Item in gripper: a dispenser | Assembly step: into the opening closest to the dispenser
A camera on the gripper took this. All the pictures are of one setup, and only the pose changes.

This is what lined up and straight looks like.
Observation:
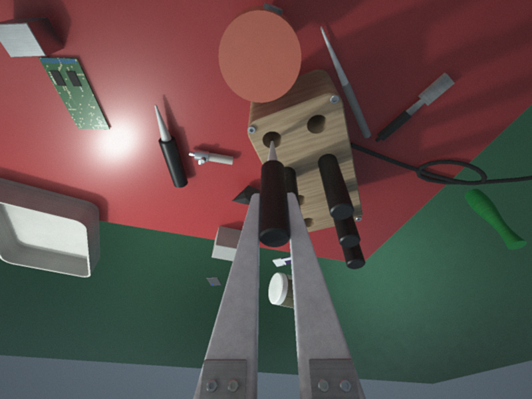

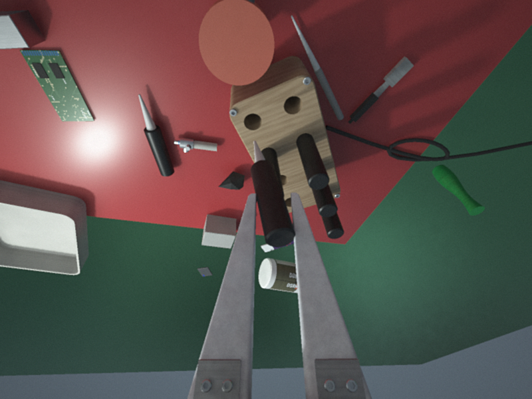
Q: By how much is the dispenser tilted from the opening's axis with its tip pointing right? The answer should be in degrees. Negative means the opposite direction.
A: -6

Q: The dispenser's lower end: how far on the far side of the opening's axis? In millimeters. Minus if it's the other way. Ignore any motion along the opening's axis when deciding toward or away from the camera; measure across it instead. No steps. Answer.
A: 1.9

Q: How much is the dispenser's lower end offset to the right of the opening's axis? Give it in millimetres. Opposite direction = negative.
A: 0.4

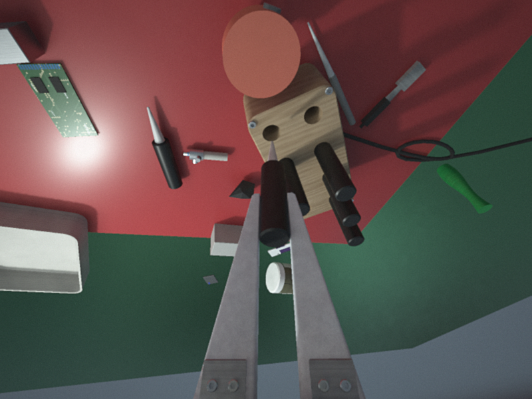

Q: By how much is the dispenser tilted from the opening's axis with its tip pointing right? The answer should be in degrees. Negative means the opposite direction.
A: 8

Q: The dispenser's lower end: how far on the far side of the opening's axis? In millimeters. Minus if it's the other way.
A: -1.8

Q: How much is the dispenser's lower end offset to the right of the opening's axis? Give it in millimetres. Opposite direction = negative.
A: -1.6

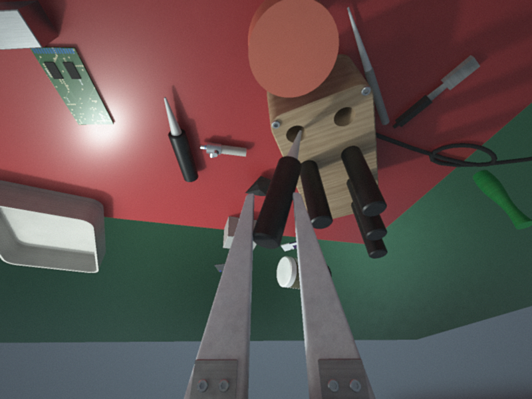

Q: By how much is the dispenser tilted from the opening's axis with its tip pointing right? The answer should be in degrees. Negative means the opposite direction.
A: 20

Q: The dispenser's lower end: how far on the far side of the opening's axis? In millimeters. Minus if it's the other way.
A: -2.4

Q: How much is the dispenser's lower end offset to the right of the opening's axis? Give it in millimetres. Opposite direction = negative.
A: 3.7

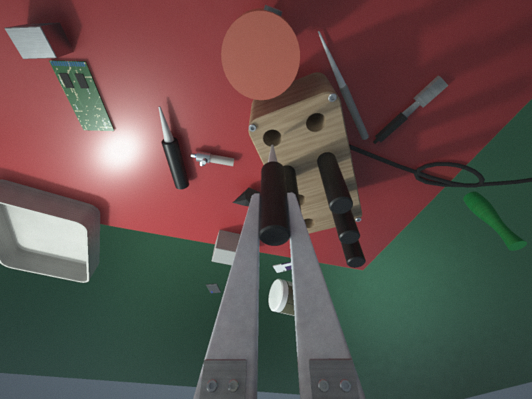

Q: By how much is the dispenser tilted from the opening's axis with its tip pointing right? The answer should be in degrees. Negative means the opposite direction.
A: 0

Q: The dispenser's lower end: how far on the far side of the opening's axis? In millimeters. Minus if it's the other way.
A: 2.1

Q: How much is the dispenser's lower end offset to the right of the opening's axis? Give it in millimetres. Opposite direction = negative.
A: -0.1

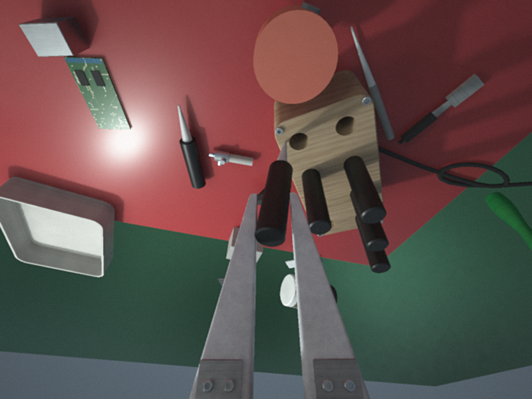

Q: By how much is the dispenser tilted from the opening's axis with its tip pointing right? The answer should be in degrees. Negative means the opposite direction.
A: 7

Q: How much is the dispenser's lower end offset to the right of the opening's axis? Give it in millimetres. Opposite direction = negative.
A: -11.0
